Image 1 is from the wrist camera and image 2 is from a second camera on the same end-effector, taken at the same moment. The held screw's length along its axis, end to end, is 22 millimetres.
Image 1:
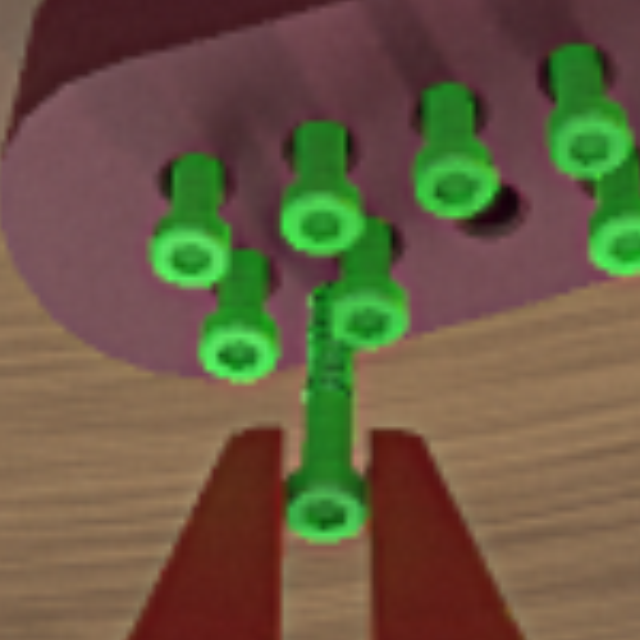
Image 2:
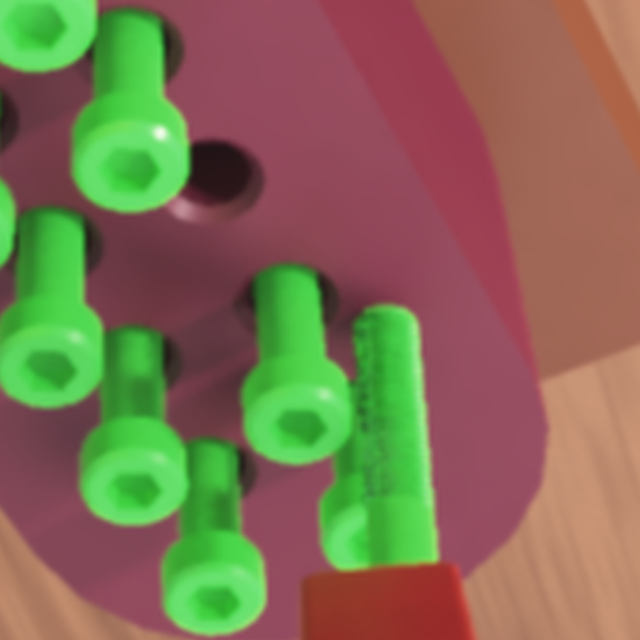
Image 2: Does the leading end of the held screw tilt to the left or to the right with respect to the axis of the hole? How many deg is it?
2° right

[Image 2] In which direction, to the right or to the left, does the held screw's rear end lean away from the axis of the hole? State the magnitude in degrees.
2° left

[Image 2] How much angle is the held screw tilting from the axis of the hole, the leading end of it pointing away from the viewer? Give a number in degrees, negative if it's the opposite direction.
-1

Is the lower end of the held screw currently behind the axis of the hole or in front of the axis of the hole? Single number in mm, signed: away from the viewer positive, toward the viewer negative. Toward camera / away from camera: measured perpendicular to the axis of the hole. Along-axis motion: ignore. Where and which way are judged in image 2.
9.5

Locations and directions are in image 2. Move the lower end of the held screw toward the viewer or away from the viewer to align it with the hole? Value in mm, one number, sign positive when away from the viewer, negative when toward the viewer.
-9.5

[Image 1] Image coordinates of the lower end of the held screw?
(333, 299)

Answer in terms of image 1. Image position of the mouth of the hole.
(490, 209)

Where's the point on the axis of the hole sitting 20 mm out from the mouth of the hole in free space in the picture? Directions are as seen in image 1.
(512, 408)

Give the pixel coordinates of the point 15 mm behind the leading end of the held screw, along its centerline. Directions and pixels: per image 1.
(328, 439)

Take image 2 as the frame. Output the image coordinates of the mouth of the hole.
(210, 181)

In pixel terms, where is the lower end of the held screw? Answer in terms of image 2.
(384, 327)

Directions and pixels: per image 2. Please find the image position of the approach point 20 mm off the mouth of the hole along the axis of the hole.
(229, 506)

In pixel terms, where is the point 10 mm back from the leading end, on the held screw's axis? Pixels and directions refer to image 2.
(396, 487)

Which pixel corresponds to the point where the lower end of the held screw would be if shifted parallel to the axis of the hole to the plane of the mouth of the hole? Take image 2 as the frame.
(384, 324)

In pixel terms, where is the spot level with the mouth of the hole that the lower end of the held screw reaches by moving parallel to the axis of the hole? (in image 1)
(333, 297)

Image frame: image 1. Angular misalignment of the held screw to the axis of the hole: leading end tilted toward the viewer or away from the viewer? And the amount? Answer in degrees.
3° away

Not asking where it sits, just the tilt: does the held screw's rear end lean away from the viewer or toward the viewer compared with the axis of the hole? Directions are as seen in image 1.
toward
